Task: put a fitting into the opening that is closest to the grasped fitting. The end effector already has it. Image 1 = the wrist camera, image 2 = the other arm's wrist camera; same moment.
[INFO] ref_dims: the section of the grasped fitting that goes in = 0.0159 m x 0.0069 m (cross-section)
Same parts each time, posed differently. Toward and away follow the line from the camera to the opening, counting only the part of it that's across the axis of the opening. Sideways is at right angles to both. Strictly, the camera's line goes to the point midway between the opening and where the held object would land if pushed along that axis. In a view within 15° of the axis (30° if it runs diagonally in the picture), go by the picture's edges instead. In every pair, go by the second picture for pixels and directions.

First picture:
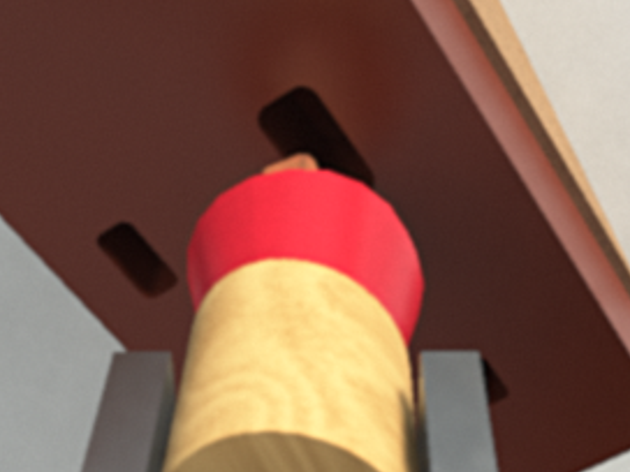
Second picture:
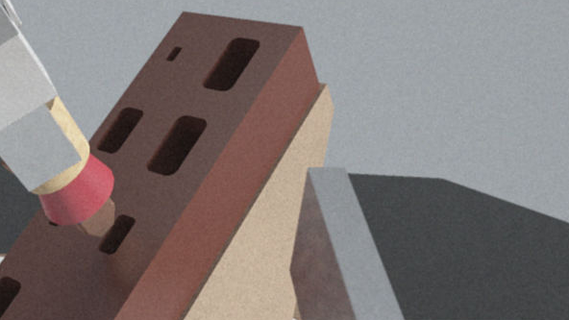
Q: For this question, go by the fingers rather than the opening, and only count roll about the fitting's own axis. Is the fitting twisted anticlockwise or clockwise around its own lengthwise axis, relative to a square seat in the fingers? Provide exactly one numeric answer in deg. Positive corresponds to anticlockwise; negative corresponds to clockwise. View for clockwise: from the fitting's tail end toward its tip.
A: 23
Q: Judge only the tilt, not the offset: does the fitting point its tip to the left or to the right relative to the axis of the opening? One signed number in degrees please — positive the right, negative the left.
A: 0
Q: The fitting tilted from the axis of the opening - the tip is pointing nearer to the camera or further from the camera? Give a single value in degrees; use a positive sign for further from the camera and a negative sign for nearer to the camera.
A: 0
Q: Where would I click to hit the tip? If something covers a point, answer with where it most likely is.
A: [104, 228]

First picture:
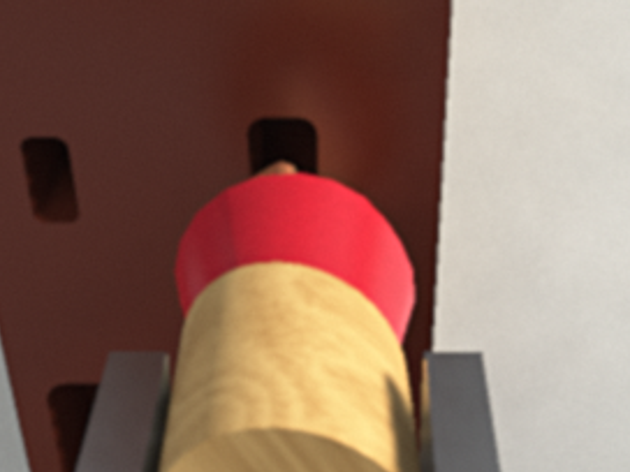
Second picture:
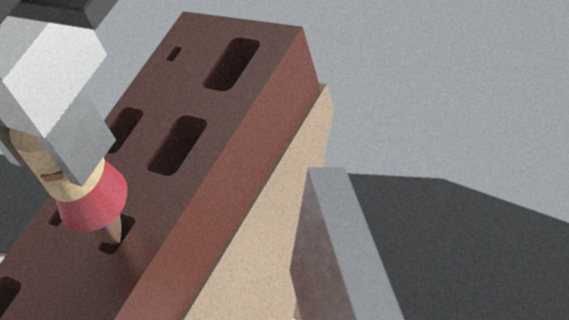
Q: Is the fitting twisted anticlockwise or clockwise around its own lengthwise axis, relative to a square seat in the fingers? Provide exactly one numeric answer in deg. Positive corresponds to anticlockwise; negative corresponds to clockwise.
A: 31
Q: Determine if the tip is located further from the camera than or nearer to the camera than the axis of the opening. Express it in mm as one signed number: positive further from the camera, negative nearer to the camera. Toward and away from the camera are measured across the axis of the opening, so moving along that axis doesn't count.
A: -1.8
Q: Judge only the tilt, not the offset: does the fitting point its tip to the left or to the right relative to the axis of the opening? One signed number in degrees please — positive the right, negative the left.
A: -2
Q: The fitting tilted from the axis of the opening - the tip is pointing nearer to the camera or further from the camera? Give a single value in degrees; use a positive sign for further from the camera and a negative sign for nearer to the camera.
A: 1
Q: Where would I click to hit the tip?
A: [116, 234]
